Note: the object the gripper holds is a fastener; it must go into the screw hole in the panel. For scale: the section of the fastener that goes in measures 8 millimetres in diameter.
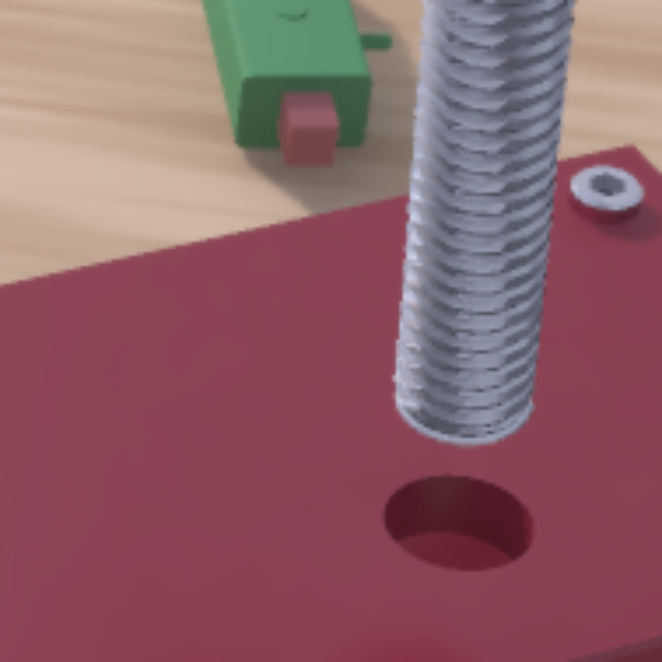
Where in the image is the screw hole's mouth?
[459, 522]
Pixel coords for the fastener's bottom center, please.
[462, 402]
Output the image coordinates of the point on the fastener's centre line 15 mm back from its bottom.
[481, 198]
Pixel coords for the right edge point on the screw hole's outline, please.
[534, 534]
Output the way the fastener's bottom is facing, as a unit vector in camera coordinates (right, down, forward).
[0.02, 0.72, 0.69]
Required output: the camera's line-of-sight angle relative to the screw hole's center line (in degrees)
52
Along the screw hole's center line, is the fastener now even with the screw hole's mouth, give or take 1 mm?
No
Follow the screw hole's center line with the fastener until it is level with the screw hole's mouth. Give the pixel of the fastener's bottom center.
[441, 541]
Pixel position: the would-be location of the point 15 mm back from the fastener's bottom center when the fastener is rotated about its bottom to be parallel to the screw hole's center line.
[496, 184]
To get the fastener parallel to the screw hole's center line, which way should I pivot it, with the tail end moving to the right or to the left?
Right
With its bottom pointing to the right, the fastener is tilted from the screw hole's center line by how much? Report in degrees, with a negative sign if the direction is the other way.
3
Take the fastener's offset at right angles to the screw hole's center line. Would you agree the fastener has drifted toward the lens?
Yes
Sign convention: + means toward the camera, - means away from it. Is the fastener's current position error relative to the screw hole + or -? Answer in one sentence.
The error is +.
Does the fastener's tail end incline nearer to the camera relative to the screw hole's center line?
Yes
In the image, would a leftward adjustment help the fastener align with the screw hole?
No
